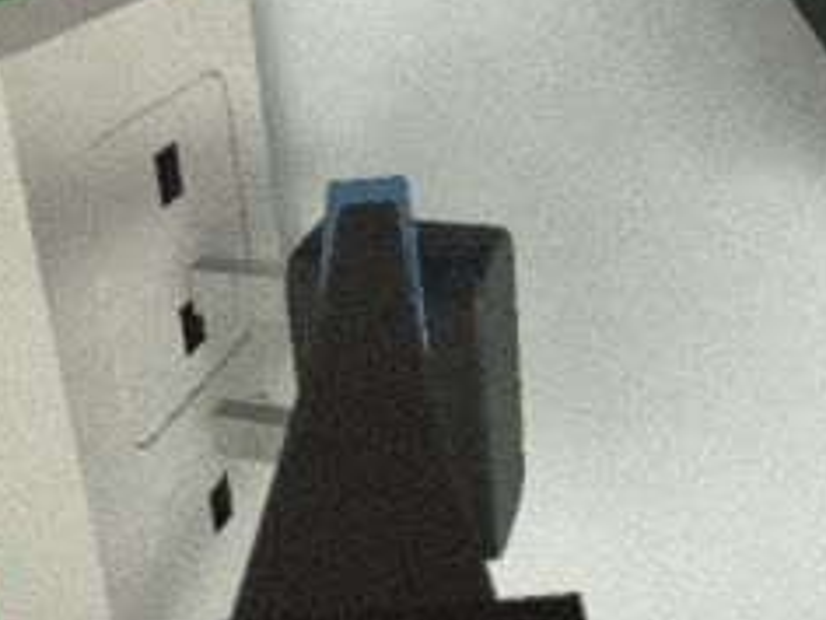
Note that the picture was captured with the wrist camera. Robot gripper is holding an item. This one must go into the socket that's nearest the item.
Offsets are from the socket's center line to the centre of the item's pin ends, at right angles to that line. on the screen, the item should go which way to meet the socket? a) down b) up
b
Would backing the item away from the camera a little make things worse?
Yes
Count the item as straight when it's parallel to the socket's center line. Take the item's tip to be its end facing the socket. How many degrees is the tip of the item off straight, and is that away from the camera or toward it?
2°, toward the camera
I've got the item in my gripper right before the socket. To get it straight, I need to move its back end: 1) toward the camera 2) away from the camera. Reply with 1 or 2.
1
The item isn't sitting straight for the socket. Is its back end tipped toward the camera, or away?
Away
